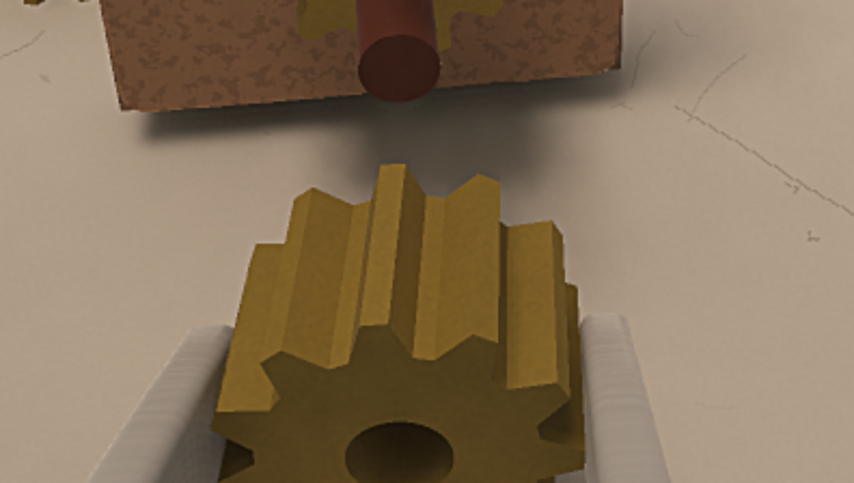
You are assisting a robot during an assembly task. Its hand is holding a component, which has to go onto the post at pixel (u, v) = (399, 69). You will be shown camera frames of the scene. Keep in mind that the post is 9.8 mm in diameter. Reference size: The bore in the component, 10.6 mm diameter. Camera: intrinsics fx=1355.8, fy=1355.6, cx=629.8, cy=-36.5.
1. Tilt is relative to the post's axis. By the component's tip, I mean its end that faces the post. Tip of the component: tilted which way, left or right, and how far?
6° to the right
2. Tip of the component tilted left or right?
Right
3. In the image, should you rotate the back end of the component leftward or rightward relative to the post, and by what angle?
Rightward, 6°
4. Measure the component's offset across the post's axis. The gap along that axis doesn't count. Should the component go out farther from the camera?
No
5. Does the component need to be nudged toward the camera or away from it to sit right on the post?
Toward it
